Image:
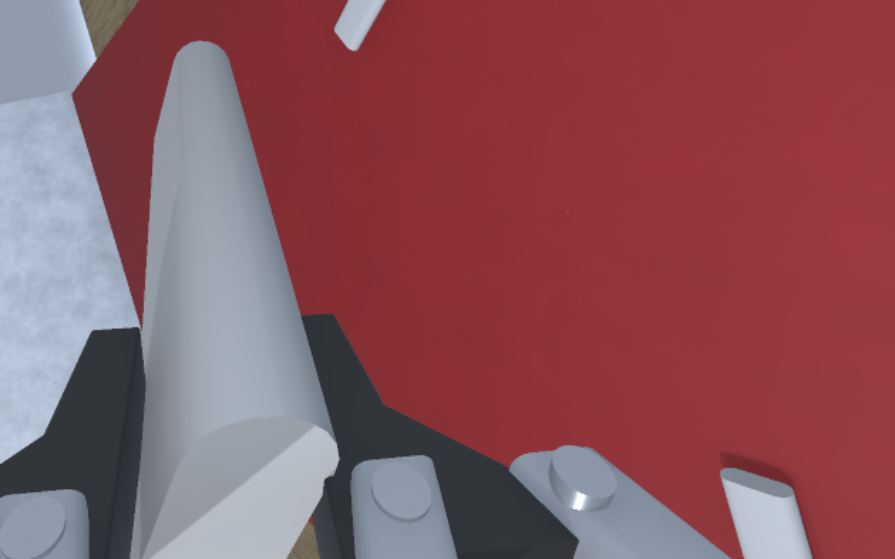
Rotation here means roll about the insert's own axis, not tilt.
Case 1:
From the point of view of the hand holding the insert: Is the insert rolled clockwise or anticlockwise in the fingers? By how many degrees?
17° clockwise
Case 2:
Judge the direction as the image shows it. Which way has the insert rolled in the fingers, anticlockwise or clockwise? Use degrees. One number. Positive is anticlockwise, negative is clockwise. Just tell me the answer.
-17
